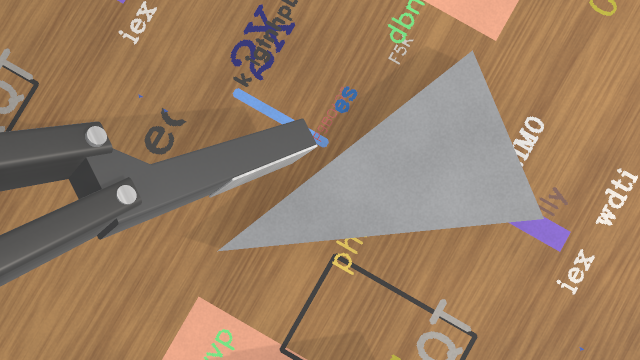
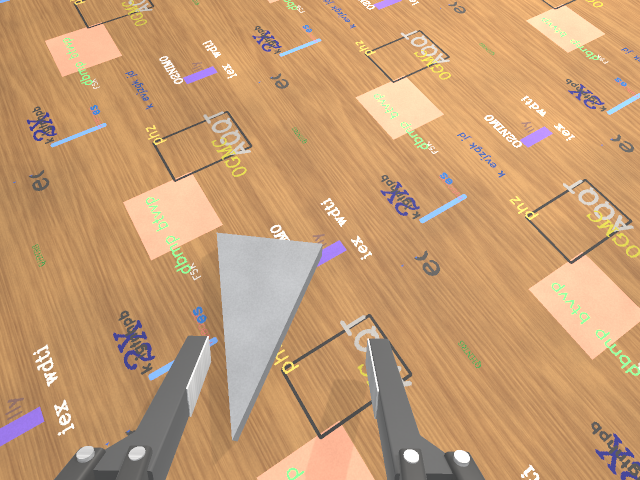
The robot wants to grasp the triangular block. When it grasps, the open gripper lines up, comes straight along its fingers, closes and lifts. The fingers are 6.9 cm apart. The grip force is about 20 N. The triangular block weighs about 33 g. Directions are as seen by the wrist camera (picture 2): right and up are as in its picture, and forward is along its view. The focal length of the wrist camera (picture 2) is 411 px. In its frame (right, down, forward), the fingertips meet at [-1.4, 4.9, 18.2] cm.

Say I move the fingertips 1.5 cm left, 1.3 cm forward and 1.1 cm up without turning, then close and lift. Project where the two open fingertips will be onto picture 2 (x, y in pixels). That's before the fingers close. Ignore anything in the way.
[185, 319] and [331, 321]

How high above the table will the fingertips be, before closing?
1.0 cm

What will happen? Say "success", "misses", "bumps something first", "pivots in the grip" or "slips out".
success
